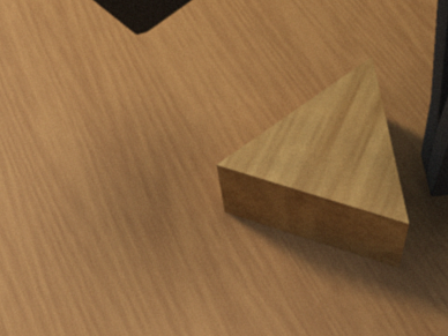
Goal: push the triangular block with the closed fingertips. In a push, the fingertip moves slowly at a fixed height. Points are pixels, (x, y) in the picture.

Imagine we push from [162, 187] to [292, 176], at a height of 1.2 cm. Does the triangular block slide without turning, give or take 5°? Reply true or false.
false
